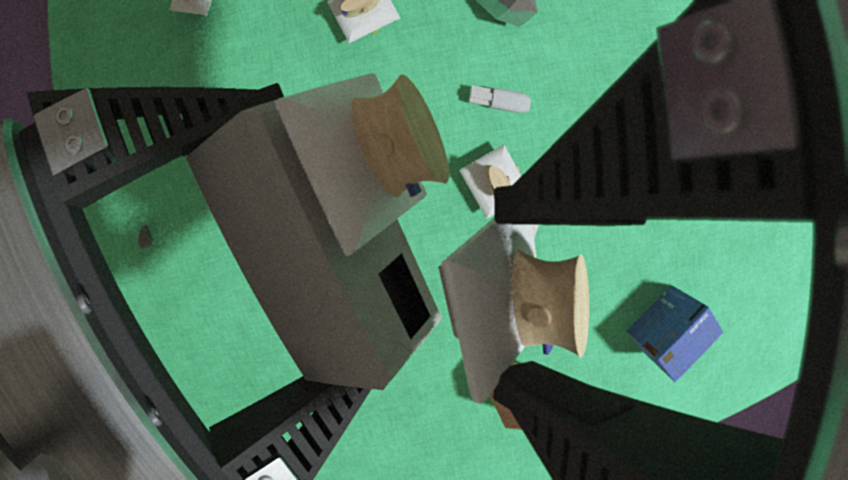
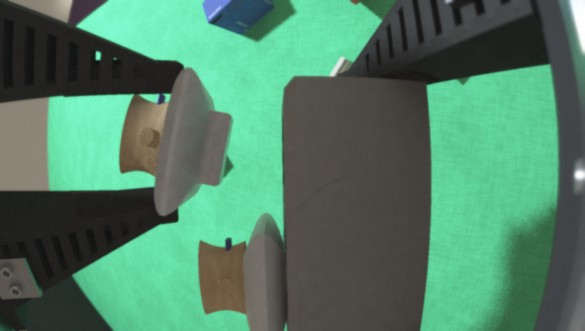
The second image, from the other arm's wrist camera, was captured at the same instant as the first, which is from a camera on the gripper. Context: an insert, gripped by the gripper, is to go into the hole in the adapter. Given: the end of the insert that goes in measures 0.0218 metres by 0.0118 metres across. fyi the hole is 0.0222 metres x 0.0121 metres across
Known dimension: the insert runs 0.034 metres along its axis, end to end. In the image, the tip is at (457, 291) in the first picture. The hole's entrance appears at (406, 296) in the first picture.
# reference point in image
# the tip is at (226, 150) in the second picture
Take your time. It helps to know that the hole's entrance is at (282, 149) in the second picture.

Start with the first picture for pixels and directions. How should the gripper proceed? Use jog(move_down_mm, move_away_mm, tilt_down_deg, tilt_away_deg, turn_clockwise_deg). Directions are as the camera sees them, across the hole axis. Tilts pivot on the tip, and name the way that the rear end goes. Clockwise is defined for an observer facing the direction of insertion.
jog(0.1, -0.1, -12, -1, -2)
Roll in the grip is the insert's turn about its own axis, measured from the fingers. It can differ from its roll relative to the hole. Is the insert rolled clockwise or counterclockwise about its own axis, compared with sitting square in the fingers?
counterclockwise
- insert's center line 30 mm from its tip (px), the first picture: (567, 307)
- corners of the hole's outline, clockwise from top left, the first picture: (377, 273), (401, 252), (430, 316), (410, 340)
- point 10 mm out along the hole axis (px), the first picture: (434, 293)
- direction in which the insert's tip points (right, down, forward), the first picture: [-0.79, -0.06, 0.61]
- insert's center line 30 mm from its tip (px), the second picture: (137, 134)
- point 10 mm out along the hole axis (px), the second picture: (250, 150)
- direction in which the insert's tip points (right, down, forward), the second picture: [0.97, 0.17, 0.15]
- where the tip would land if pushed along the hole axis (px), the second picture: (282, 149)
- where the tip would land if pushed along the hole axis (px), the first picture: (406, 296)
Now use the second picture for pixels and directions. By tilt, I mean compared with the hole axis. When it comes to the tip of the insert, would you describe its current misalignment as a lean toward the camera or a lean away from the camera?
Away
